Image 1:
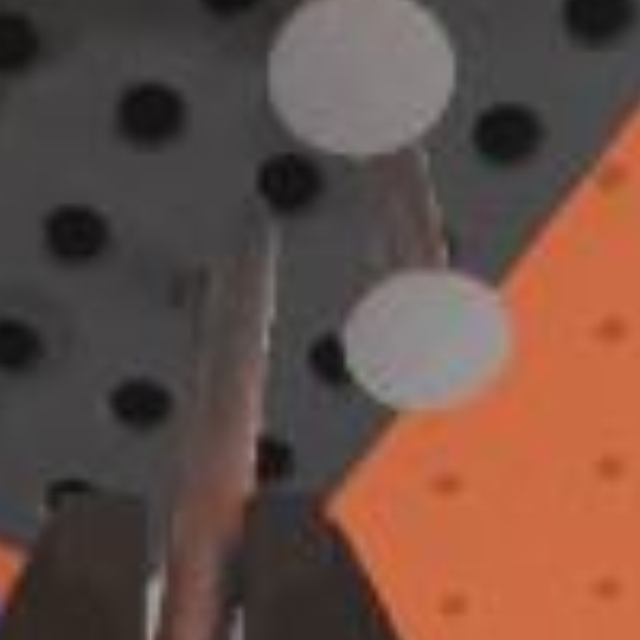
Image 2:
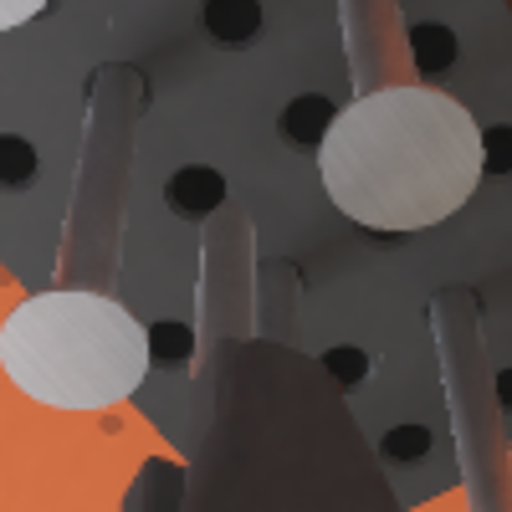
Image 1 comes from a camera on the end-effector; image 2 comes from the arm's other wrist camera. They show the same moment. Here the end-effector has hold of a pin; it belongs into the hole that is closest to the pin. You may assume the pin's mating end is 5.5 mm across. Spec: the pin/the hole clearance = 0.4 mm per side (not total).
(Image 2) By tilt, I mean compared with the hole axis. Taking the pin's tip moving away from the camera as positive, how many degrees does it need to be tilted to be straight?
-7°
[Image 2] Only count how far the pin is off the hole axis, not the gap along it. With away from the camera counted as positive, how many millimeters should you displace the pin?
2.1 mm
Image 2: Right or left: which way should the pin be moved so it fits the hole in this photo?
left
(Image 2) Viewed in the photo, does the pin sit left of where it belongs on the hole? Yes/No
No
